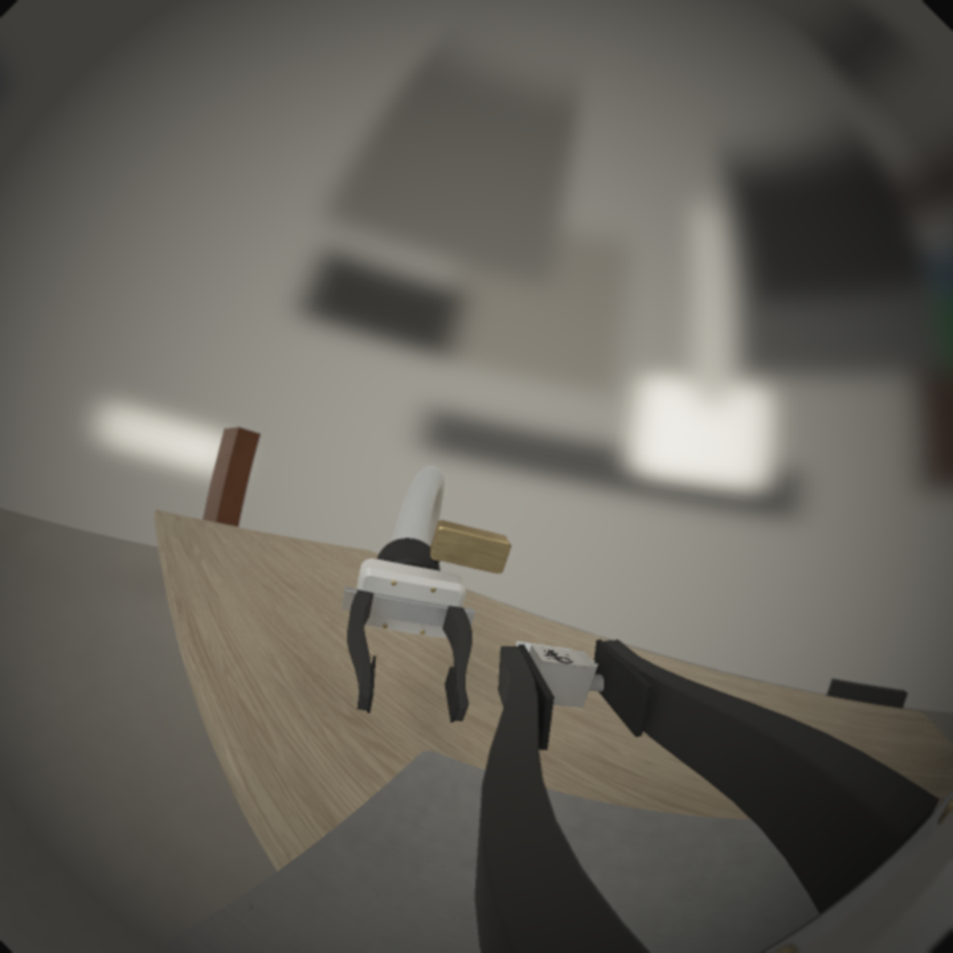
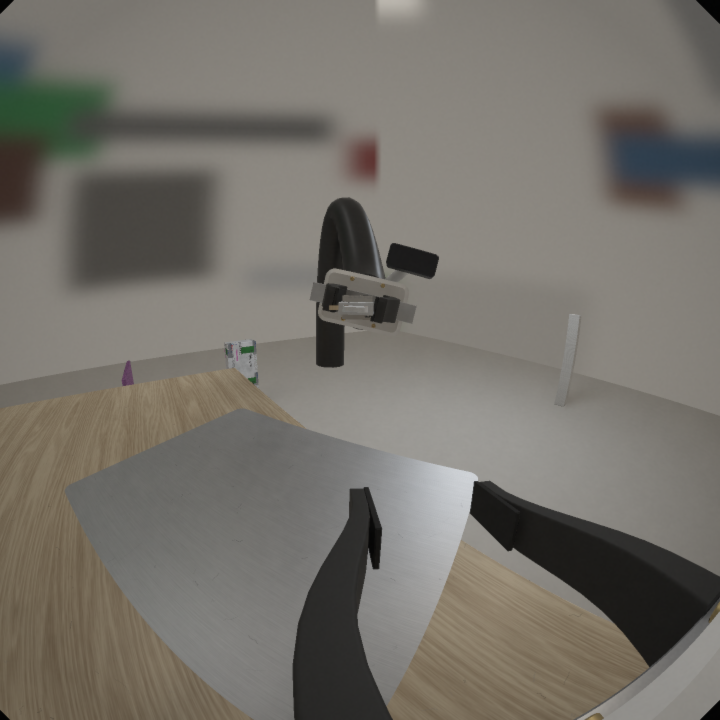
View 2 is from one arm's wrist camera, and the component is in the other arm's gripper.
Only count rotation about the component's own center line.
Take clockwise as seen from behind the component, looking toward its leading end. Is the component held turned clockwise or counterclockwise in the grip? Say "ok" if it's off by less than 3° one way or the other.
Clockwise

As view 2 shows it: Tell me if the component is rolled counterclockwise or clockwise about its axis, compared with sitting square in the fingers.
Counterclockwise

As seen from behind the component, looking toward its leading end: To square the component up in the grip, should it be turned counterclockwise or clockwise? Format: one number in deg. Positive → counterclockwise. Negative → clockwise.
+11

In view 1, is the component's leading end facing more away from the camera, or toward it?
Away

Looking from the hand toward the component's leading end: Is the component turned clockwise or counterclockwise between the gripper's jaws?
Clockwise
